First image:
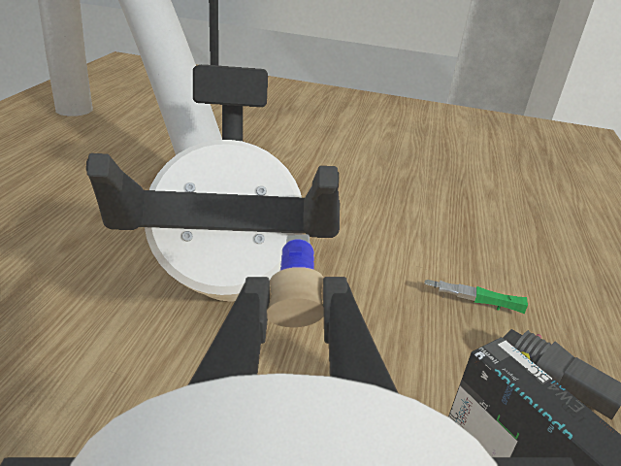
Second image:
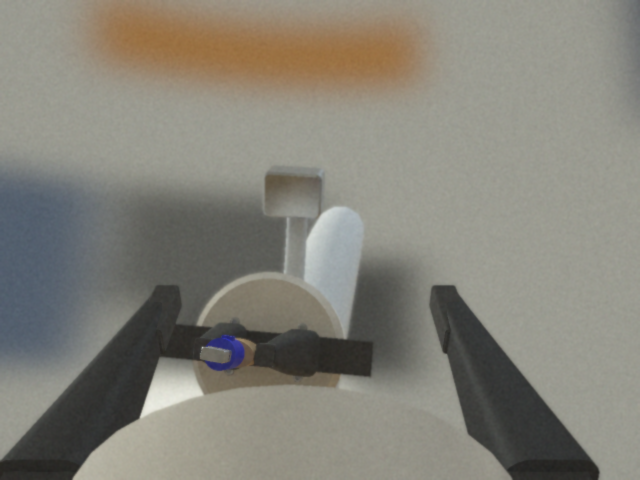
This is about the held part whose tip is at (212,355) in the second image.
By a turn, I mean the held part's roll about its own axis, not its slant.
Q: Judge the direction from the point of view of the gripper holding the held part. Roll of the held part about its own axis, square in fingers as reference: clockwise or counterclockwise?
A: Counterclockwise
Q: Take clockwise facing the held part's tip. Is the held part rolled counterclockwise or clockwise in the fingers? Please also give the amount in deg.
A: 5 deg clockwise
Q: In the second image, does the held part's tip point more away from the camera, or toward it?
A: Toward
